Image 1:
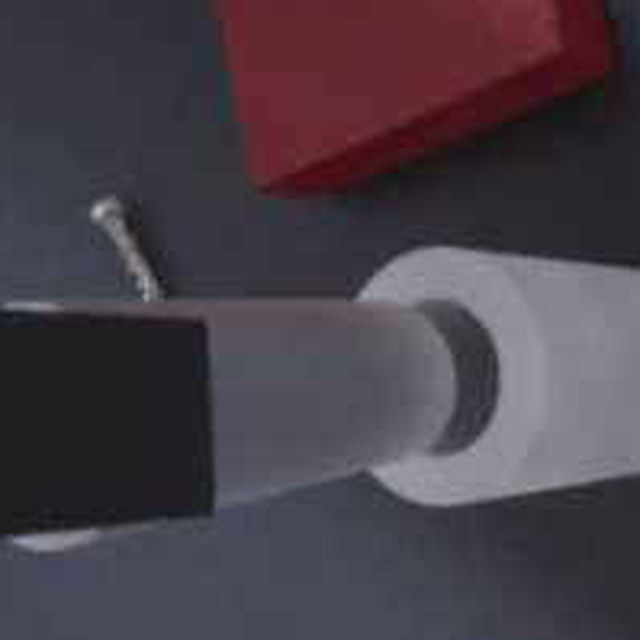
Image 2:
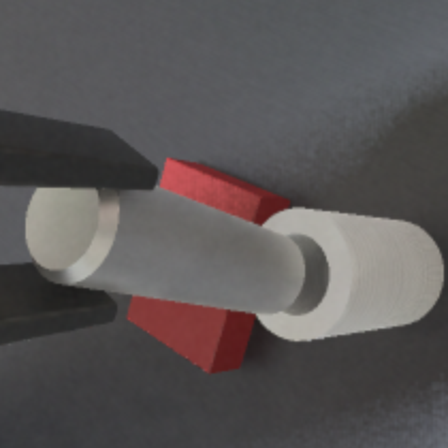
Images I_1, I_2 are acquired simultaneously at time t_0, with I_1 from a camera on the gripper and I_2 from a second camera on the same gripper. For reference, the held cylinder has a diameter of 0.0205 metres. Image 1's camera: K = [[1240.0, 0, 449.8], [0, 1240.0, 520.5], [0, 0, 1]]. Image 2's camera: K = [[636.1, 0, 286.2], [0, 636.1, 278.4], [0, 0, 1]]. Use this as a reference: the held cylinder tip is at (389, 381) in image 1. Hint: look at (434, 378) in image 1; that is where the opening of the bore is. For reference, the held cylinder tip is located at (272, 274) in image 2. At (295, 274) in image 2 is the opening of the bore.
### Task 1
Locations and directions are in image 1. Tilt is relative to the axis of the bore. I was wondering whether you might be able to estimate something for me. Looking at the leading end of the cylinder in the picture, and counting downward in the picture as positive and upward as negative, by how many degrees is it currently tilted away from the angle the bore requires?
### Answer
-2.5°

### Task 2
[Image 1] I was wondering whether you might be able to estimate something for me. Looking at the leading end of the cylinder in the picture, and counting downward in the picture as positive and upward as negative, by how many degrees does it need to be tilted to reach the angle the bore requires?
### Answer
+2.5°

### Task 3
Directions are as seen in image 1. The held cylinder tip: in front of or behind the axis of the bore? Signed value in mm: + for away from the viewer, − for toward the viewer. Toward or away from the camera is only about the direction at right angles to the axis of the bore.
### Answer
0

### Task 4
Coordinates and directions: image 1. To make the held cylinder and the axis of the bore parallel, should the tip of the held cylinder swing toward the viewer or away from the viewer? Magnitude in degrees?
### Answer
11.4 degrees toward

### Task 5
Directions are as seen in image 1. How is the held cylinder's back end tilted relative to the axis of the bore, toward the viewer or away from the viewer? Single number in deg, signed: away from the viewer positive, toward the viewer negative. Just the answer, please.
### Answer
-11.4
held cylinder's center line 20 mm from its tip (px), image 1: (311, 391)
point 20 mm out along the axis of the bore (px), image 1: (338, 381)
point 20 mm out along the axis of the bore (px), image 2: (245, 275)
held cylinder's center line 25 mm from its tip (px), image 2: (214, 259)
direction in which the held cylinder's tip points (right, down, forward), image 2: [0.48, 0.13, 0.87]
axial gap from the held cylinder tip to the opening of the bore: 10 mm
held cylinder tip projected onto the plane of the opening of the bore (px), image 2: (296, 274)
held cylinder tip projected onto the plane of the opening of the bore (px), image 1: (435, 380)

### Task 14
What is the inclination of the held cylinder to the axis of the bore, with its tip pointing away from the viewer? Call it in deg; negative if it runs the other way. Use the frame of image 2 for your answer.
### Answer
+8.5

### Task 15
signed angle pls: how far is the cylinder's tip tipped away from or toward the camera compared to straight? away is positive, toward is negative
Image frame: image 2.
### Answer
+8.5°
